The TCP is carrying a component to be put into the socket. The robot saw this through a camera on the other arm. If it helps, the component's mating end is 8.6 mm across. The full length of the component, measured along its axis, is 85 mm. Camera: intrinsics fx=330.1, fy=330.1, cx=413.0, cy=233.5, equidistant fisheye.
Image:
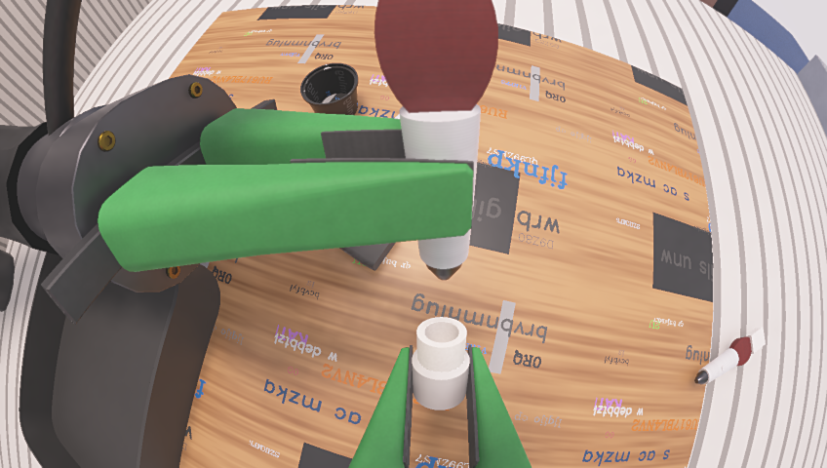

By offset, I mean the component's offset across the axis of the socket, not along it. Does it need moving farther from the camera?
No.

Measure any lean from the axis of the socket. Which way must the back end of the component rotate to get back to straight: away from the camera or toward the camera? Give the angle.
Away from the camera, 18°

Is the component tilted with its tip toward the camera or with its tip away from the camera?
It's tilted 18° with its tip away from the camera.

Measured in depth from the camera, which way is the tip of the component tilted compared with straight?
Away from the camera
